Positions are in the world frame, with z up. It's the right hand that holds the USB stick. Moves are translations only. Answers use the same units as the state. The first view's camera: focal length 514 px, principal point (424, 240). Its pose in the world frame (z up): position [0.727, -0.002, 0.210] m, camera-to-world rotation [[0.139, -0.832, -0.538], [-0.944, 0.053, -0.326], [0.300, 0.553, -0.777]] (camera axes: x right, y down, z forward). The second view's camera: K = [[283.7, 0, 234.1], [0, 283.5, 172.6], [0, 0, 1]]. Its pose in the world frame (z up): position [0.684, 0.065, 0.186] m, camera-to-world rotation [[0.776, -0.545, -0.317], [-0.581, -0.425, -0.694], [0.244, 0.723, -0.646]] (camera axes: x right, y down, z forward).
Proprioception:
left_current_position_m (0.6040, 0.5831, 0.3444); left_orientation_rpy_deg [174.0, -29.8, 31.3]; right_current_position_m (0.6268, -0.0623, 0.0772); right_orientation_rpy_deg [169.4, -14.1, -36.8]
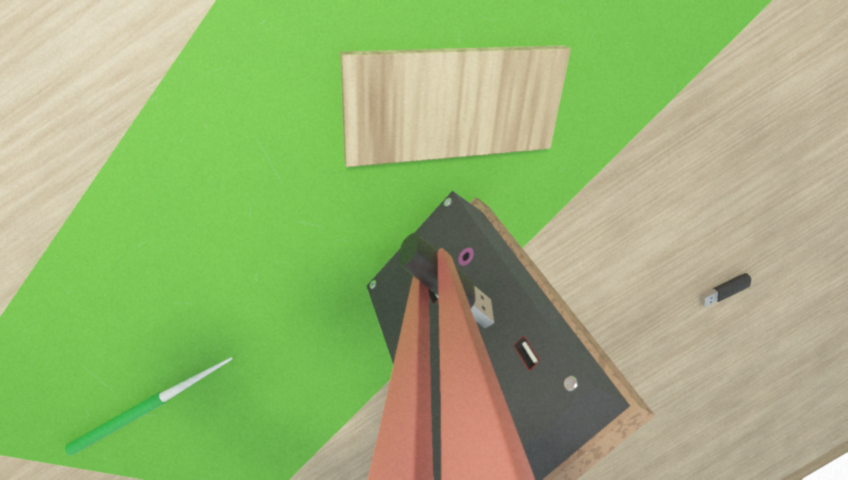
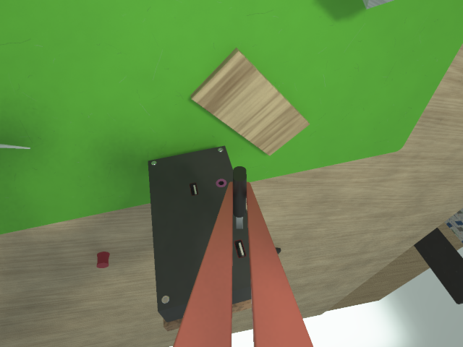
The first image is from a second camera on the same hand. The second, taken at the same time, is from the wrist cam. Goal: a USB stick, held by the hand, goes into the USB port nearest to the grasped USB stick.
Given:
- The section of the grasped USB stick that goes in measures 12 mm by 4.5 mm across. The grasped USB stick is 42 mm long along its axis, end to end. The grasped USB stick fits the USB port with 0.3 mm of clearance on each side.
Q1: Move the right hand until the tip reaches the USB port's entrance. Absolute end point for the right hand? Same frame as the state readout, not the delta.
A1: (0.6138, -0.0771, 0.0864)

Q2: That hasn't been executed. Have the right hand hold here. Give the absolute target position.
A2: (0.6268, -0.0623, 0.0772)
